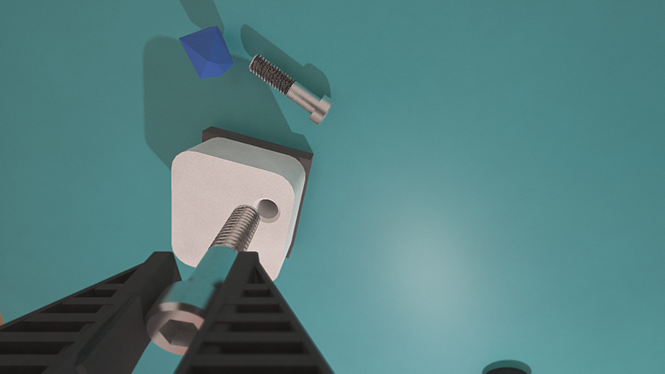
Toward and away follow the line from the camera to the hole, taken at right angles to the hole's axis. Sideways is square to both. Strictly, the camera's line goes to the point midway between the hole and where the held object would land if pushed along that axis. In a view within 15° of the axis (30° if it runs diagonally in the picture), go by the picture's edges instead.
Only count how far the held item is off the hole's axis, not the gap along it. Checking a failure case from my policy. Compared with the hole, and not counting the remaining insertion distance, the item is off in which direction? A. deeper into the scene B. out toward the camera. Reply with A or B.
B

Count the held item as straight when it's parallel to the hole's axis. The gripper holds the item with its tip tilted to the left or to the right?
The tip is tilted to the left.

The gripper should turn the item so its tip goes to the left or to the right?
So the tip goes to the right.

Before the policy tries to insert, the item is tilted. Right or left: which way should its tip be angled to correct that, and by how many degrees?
Right, 5.2 degrees
